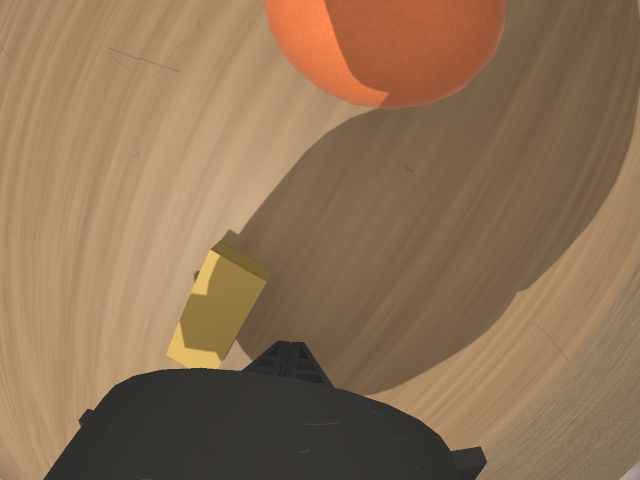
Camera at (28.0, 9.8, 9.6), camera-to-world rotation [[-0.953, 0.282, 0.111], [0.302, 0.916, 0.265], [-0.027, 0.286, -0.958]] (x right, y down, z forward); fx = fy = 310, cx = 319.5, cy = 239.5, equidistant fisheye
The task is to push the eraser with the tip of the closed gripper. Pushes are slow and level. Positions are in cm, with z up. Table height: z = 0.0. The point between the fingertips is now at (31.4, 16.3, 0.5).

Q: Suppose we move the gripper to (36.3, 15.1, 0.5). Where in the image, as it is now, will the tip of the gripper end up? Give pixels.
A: (170, 352)

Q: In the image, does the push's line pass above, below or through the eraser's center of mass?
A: Below it

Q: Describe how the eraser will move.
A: It slides, and turns clockwise by about 40° (seen from above).

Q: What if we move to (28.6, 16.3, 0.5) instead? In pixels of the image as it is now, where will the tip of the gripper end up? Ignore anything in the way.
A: (366, 338)

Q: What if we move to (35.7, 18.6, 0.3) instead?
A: (220, 407)

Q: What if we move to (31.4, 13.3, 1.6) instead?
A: (253, 301)
